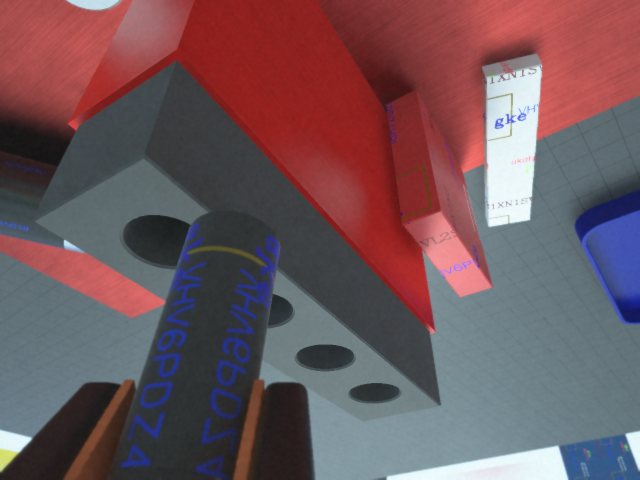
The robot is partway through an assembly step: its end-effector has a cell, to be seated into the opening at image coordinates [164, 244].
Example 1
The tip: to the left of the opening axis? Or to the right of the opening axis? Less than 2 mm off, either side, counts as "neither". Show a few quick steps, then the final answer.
Tip at x=235, y=240, opening at x=164, y=244
Gap along the axis ≈ 8.2 mm
Pushed straight in, it lands at x=239, y=210
Its miss has a component of 66.0 px right
Scale that way ≈ 4.69 px/mm
Offset = 66.0 / 4.69 = 14.1 mm
=> right
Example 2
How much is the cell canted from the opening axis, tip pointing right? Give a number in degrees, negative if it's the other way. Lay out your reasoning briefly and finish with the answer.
Tip at x=235, y=240
30 mm back along its center line: x=200, y=383
If it were straight, that would be at x=213, y=386
The difference has a component of 13.4 px left
At about 6.32 px/mm, that's 13.4 / 6.32 = 2.1 mm
Its back end leans asin(2.1 / 30) = 4° that way, so its tip points right
=> 4
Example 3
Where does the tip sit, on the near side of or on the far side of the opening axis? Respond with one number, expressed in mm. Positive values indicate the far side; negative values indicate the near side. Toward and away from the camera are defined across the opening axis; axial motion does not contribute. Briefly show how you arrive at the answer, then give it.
Tip at x=235, y=240, opening at x=164, y=244
Gap along the axis ≈ 8.2 mm
Pushed straight in, it lands at x=239, y=210
Its miss has a component of 47.4 px to the near side
Scale that way ≈ 2.86 px/mm
Offset = 47.4 / 2.86 = 16.6 mm
=> -16.6
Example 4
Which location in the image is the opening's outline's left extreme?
x=122, y=235
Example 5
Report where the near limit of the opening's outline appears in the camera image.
x=168, y=218
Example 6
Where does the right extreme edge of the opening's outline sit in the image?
x=206, y=251
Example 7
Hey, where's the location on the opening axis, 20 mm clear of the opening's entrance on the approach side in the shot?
x=144, y=321
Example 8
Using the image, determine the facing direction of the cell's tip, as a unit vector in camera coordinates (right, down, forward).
[0.07, -0.76, 0.64]
